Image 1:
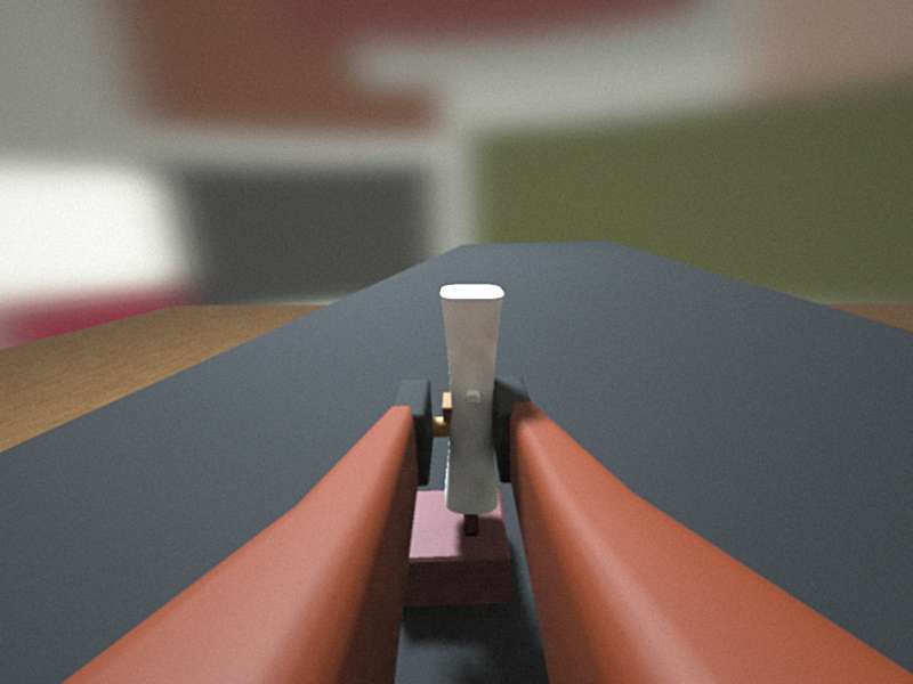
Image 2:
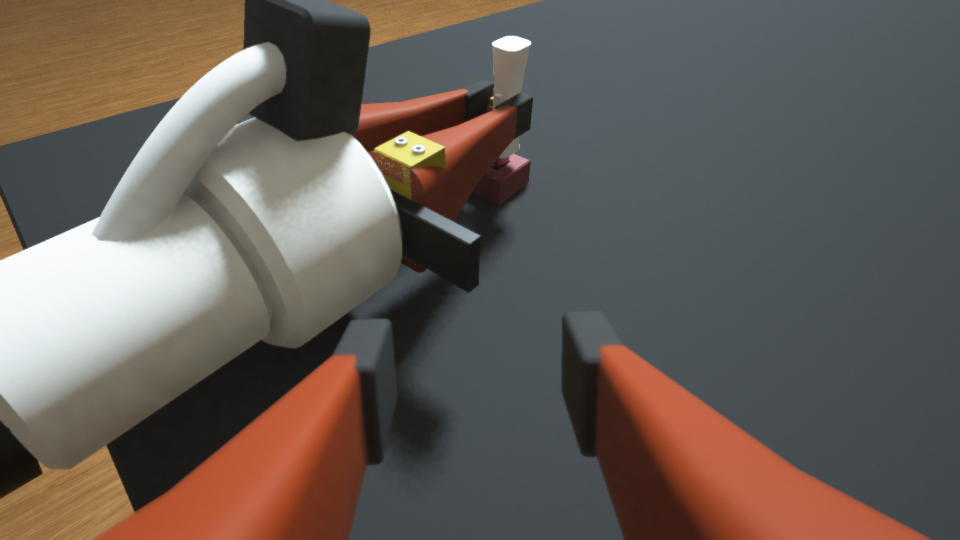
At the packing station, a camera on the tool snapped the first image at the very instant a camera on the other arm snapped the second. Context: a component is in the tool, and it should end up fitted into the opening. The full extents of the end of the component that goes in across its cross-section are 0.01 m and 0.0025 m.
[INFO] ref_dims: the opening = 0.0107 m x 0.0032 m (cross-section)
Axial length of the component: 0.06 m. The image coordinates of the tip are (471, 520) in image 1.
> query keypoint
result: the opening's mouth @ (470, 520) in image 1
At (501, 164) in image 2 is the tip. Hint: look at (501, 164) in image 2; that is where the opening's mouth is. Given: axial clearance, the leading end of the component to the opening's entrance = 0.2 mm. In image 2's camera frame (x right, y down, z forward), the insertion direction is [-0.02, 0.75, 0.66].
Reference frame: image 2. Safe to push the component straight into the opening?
Yes. It's lined up and straight, so push it straight in.
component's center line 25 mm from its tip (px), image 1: (471, 434)
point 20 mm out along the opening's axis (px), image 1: (468, 453)
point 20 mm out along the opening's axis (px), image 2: (503, 128)
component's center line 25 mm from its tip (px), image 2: (505, 118)
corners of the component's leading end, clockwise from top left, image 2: (493, 167), (504, 159), (508, 161), (497, 168)
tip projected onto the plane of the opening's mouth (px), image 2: (501, 164)
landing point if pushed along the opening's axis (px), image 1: (471, 520)
